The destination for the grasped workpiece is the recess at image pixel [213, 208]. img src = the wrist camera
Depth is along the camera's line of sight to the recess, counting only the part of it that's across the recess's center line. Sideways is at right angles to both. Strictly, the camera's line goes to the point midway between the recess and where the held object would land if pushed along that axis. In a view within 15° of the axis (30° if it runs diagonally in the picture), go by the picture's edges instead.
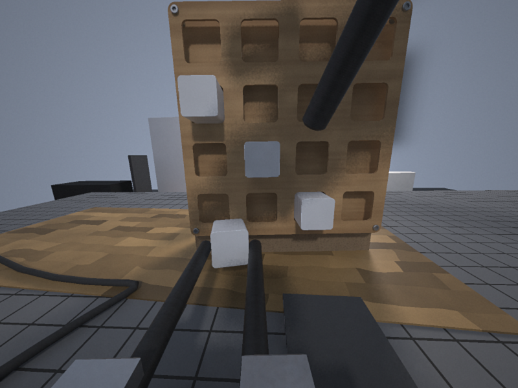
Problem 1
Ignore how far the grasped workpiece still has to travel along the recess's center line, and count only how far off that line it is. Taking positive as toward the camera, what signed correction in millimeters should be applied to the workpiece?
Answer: +12.2 mm

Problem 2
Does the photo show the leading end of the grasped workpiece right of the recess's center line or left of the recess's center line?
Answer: right

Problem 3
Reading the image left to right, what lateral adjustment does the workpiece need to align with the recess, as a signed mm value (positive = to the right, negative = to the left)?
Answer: -22.8 mm

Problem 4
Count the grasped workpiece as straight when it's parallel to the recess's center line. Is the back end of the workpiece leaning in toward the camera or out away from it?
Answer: toward

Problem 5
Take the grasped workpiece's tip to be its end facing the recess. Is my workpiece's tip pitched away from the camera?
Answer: Yes.

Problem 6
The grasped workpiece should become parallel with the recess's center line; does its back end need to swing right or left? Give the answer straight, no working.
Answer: left

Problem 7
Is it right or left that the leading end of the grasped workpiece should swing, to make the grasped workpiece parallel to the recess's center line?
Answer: right

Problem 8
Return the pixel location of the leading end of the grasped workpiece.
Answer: [229, 233]

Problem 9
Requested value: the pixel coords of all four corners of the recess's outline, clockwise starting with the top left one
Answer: [196, 194], [228, 193], [230, 223], [199, 223]

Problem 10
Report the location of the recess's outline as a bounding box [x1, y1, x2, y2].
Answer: [196, 193, 230, 223]

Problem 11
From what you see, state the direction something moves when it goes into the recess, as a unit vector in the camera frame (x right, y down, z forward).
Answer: [-0.01, -0.22, 0.98]

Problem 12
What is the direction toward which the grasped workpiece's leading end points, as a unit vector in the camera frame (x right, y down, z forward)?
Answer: [-0.18, -0.10, 0.98]

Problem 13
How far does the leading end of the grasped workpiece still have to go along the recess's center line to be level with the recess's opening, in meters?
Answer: 0.0076 m

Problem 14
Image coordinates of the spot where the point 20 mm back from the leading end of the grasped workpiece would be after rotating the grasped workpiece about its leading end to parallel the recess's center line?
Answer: [225, 244]

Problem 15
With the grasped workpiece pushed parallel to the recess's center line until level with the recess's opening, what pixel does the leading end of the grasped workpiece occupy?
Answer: [230, 230]
